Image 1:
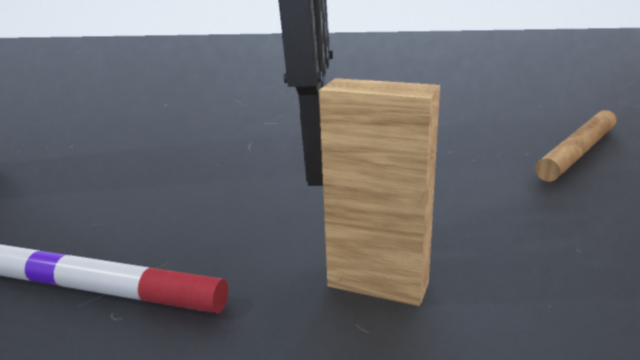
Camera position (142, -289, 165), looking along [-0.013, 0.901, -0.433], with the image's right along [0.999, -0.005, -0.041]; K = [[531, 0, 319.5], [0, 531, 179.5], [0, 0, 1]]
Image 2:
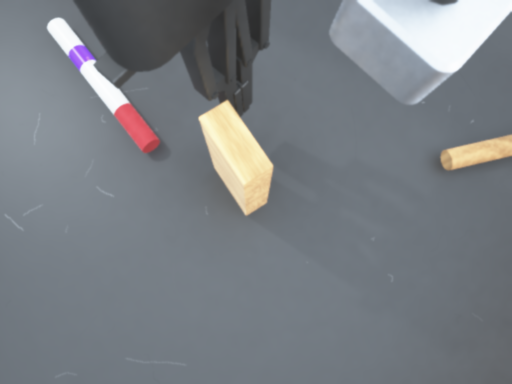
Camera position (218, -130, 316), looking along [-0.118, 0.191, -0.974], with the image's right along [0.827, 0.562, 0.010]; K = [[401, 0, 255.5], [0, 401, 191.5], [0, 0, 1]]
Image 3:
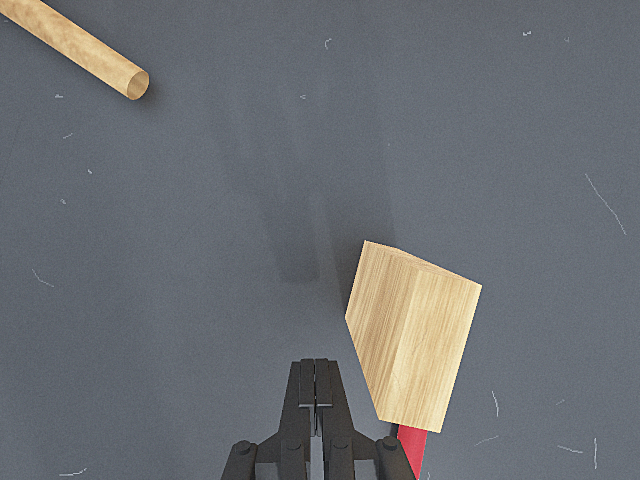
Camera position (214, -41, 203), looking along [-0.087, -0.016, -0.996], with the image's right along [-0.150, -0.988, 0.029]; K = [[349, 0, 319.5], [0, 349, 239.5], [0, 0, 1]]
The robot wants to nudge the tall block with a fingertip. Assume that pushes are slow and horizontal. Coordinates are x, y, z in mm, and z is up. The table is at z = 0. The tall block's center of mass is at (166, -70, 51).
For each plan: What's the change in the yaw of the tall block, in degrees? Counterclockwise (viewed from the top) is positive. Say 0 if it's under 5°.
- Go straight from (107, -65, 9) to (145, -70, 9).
0
